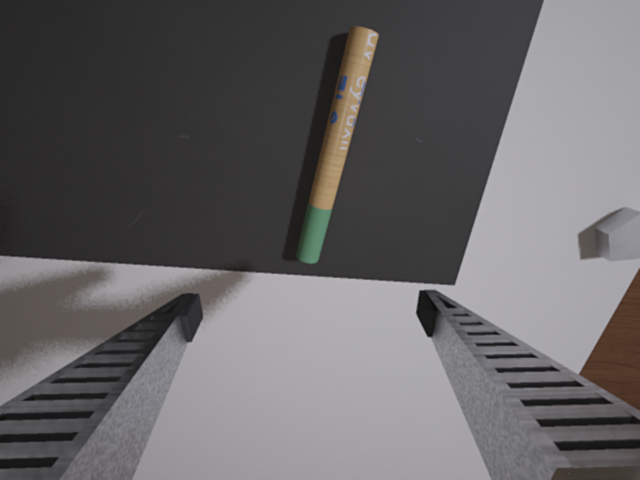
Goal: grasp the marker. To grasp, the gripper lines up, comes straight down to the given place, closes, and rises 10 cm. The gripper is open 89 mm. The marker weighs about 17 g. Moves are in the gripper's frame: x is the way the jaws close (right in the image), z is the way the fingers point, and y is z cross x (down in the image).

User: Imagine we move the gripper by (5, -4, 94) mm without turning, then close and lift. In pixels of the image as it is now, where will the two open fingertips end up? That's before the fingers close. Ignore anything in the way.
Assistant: (250, 217) and (382, 216)

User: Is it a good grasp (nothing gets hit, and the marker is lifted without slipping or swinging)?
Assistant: Yes.

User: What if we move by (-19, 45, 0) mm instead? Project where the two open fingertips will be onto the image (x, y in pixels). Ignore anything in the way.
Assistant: (174, 385) and (364, 380)

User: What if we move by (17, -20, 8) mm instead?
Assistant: (243, 251) and (458, 249)
